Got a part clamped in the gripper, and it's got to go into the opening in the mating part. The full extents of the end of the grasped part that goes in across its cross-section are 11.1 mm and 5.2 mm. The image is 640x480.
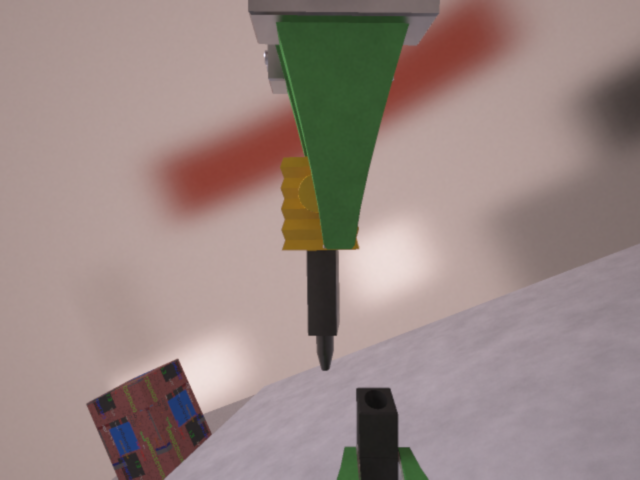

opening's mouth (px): (375, 399)
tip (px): (325, 368)
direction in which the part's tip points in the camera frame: [0.02, 1.00, 0.02]
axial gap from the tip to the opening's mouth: 9 mm
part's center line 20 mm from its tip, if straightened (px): (324, 301)
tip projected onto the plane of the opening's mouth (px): (326, 397)
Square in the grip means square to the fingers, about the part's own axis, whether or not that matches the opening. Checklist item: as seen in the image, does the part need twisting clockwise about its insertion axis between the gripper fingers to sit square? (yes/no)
No
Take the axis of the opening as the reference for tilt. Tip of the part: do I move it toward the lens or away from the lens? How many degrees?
Away from the lens, 3.1°
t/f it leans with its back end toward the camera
false
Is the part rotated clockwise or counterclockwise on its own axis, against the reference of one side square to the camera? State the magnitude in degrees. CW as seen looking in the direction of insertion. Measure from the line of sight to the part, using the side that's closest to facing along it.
4.8° clockwise
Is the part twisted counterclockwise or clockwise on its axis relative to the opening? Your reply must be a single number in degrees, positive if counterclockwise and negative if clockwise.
-3.1
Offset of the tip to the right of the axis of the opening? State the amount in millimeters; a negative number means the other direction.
-15
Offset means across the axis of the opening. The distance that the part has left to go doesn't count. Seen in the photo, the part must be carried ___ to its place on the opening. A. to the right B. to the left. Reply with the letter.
A
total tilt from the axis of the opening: 3.1°
